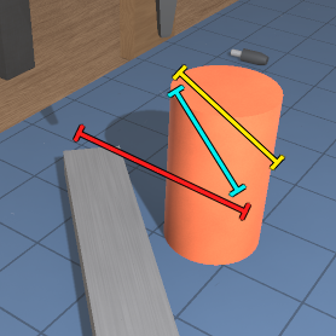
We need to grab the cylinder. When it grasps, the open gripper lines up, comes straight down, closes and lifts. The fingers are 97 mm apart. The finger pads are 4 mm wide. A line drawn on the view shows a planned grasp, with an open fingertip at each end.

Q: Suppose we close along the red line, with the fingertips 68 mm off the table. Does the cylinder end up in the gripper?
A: No
